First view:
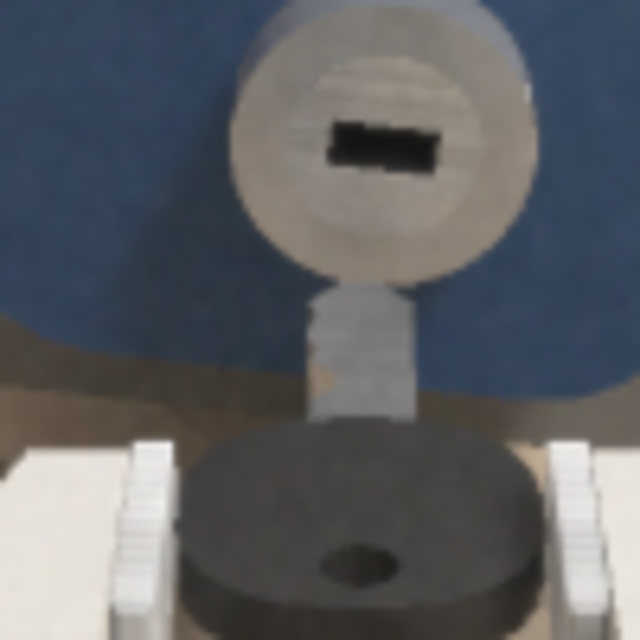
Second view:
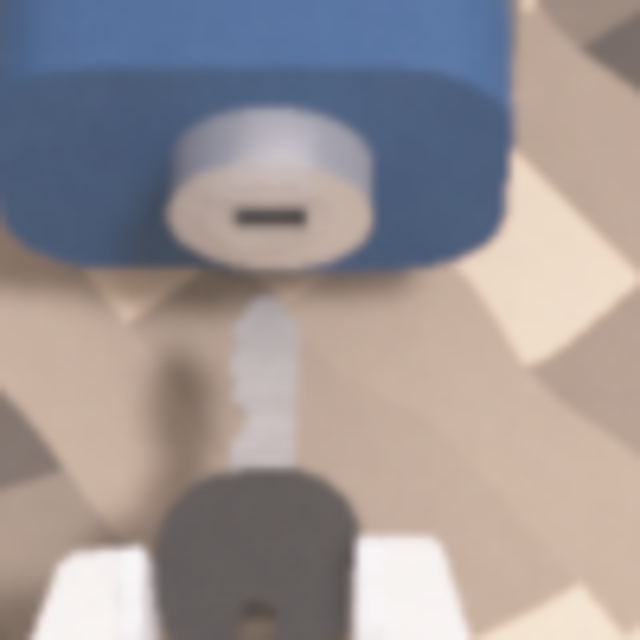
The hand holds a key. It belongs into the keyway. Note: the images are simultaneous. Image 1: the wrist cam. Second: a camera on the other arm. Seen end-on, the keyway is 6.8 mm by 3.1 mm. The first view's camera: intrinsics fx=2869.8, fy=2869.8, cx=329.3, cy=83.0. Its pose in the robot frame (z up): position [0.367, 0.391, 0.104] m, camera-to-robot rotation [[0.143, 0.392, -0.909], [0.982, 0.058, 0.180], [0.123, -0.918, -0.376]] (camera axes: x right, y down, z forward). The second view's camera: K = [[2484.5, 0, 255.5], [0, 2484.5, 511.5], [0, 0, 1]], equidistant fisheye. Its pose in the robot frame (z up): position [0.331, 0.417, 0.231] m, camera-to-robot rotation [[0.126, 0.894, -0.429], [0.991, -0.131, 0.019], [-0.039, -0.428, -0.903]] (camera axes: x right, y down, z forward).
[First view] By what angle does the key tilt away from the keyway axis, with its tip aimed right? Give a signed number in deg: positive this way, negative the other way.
0.0

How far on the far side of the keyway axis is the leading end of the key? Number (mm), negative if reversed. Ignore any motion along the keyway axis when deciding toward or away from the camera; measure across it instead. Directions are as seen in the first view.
8.0

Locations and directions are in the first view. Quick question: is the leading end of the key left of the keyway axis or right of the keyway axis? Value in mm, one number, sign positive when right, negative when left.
-1.6

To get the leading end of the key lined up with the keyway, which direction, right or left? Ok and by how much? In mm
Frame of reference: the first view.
Right, 1.6 mm

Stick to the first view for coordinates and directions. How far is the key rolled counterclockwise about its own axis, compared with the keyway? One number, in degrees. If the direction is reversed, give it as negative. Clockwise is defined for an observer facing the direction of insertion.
7.3

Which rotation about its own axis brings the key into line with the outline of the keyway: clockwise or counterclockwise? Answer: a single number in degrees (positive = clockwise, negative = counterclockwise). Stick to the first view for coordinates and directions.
7.3

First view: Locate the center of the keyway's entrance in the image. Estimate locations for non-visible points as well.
[383, 148]

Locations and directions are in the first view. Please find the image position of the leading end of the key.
[359, 298]

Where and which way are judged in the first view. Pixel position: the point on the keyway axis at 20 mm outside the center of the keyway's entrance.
[386, 292]

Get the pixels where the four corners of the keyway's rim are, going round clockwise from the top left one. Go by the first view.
[331, 119], [441, 132], [435, 177], [325, 164]

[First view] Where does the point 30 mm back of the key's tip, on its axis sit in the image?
[360, 558]

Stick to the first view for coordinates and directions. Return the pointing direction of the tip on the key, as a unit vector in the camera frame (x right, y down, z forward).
[0.01, -0.38, 0.93]

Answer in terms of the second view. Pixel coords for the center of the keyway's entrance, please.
[270, 217]

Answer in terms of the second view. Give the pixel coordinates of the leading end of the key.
[267, 304]

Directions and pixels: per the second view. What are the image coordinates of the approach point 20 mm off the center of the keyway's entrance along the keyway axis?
[264, 406]

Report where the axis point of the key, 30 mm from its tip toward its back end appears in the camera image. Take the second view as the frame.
[258, 593]

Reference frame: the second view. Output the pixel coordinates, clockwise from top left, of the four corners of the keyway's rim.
[233, 208], [306, 208], [307, 226], [234, 225]

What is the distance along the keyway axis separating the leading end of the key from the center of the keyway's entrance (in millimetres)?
4.8 mm

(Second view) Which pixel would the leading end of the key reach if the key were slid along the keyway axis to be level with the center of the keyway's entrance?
[268, 261]

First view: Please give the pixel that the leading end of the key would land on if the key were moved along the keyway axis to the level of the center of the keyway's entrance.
[359, 264]

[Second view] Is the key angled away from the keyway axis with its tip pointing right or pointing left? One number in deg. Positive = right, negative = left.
0.0

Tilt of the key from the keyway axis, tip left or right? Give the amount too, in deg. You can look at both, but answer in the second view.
0.0°
